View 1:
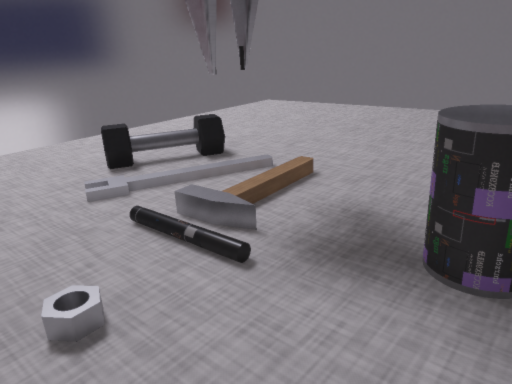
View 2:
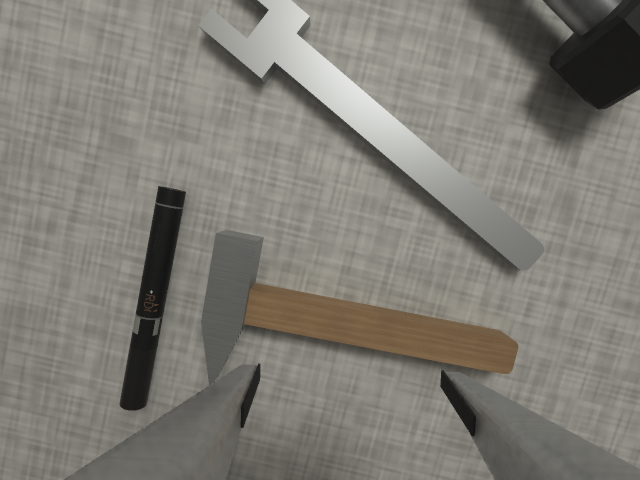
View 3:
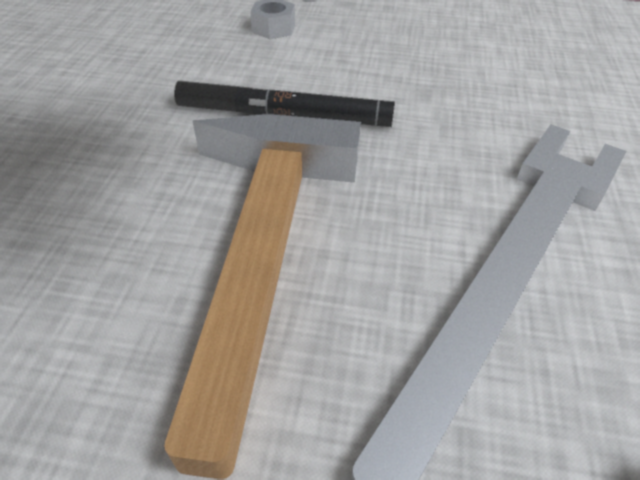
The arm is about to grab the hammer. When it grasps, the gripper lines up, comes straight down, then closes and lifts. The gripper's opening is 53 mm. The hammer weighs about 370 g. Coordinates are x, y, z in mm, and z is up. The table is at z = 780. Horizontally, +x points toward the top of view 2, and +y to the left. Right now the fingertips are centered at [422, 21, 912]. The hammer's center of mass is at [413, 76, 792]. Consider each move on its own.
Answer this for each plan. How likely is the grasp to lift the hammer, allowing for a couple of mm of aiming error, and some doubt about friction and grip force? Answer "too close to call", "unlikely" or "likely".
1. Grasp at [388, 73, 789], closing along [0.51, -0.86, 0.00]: unlikely
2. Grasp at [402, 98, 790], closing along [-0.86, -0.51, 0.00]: too close to call
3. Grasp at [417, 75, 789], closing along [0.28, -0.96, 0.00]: likely
